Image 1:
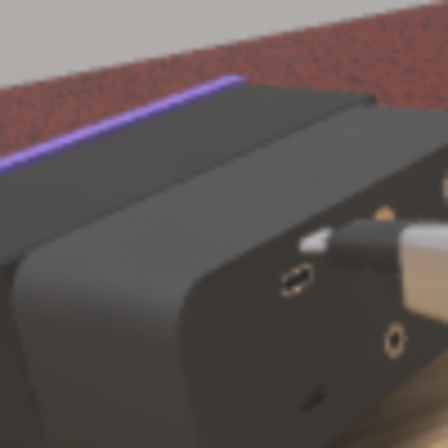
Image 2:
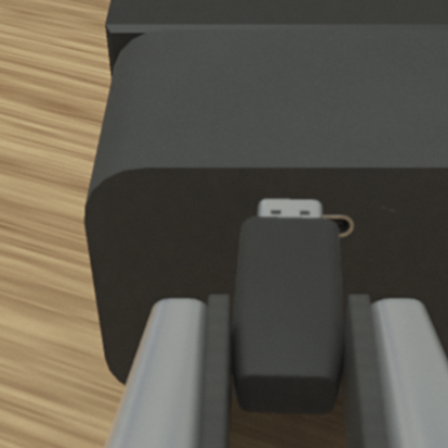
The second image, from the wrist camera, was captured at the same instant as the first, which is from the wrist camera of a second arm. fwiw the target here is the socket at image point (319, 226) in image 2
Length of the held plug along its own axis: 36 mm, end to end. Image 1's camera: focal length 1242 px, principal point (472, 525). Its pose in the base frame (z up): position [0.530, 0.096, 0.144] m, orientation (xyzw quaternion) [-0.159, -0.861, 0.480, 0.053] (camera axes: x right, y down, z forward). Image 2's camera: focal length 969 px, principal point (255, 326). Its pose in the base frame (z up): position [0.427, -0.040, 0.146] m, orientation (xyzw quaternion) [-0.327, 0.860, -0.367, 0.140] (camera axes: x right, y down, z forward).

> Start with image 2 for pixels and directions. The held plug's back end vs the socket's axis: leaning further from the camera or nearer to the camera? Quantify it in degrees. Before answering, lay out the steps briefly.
If it were straight, the held plug would be seen about 37° from end-on
It's seen about 32° from end-on
Its back end leans 37 - 32 = 5° nearer to the camera, so its tip points further from the camera
Answer: Nearer, 5°
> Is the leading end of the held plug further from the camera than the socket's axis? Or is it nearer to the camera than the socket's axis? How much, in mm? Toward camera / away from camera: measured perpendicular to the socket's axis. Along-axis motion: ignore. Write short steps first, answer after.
Image 2: tip at (290, 207), socket at (319, 226)
Image 1: tip at (314, 242), socket at (296, 279)
Let g be the gap along the axis, d the offset away from image 2's camera, and s the offset to the right in image 2
s ≈ -3.9 mm
In image 2 it looks -2.8 mm out along the axis: 0.62 g + 0.79 d + 0.02 s = -2.8
In image 1 it looks -7.1 mm across the axis (down is positive): 0.86 d - 0.51 s = -7.1
Solving: g = 9.1 mm, d = -10.6 mm
Answer: Nearer, 10.6 mm
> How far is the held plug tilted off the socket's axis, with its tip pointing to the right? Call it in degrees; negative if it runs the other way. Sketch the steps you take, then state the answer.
Tip at (290, 207)
30 mm back along its center line: (287, 358)
If it were straight, that would be at (297, 376)
The difference has a component of 8.8 px to the left
At about 9.39 px/mm, that's 8.8 / 9.39 = 0.9 mm
Its back end leans asin(0.9 / 30) = 2° that way, so its tip points to the right
Answer: 2
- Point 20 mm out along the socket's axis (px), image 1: (384, 294)
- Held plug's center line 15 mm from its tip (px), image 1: (381, 245)
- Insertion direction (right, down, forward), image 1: [-0.87, -0.22, 0.44]
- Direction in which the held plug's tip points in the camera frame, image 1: [-0.84, -0.16, 0.51]
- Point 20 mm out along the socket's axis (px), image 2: (327, 322)
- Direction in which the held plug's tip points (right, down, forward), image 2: [0.04, -0.63, 0.78]
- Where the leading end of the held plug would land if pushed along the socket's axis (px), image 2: (288, 166)
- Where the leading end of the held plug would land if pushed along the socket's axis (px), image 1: (273, 236)
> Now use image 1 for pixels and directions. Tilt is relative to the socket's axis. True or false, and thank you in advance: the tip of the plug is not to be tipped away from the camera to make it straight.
True
